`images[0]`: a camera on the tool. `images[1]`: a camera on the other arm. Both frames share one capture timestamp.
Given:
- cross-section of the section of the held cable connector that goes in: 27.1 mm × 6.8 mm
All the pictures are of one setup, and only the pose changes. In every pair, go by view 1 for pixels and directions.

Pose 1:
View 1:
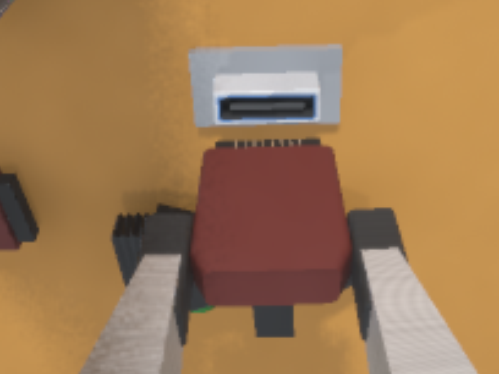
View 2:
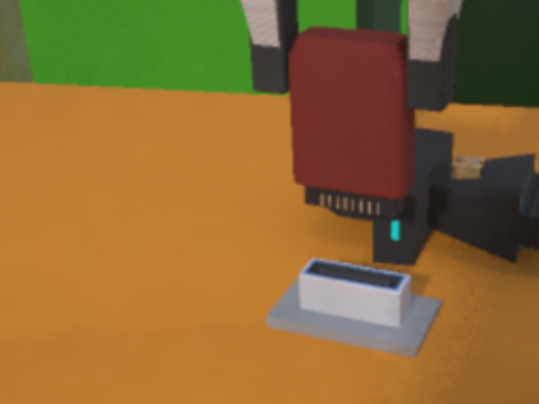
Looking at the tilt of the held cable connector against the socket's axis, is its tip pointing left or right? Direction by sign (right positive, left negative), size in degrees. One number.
0

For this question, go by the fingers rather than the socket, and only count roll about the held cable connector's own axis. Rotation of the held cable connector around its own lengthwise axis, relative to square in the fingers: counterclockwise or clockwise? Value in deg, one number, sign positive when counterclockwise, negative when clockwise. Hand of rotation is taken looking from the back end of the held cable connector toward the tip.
0

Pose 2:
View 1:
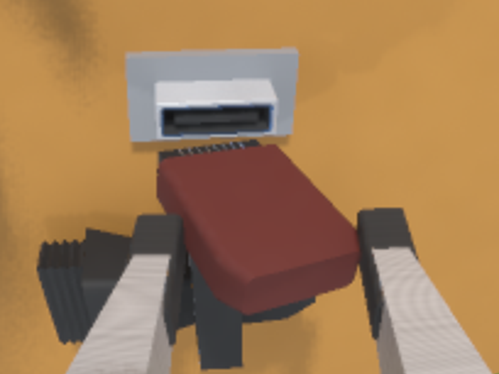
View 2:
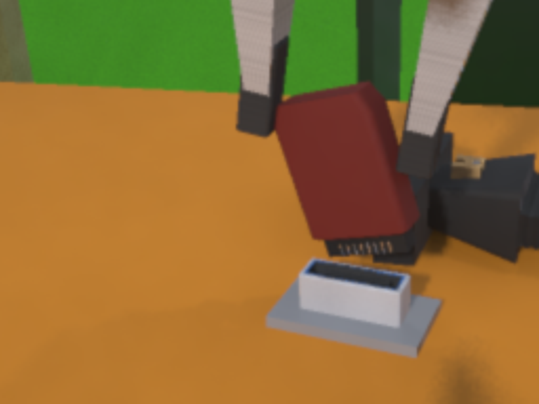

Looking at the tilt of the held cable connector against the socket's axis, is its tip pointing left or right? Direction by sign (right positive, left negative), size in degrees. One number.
-17

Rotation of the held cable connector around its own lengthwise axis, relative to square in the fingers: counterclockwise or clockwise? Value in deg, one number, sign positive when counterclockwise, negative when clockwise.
-11

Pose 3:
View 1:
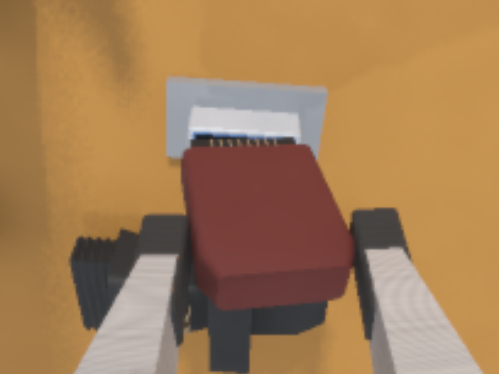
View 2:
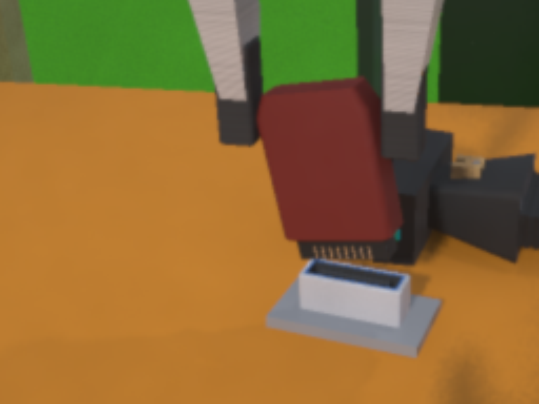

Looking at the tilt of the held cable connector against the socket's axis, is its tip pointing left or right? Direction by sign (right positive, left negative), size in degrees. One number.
-11

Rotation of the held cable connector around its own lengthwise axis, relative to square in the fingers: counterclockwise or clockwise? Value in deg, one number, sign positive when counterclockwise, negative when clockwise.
-8
